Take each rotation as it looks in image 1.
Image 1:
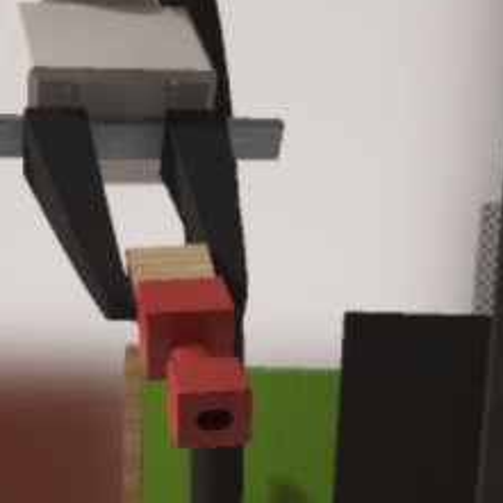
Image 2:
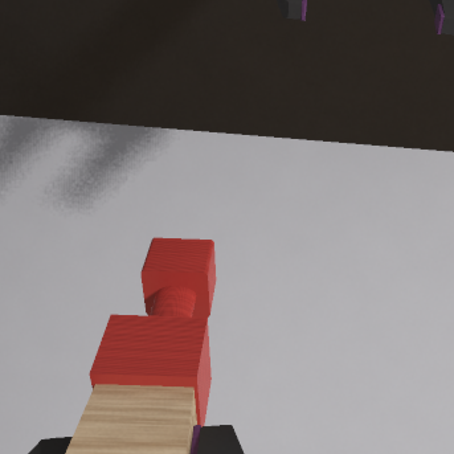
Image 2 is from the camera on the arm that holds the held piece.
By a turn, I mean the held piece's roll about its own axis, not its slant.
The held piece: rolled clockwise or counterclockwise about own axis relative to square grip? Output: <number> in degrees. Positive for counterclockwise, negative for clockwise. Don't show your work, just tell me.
4

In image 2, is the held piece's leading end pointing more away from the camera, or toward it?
Away

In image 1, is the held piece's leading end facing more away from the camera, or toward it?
Toward
